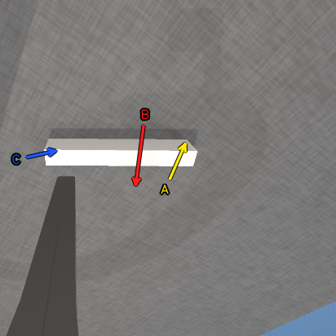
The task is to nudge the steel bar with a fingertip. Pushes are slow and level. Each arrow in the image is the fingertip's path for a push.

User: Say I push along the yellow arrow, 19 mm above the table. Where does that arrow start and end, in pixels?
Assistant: From (169, 178) to (185, 144)

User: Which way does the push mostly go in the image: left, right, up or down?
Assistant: up

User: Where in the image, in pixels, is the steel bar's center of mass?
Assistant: (118, 151)

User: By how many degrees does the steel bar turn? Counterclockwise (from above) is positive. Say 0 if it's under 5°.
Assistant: 13
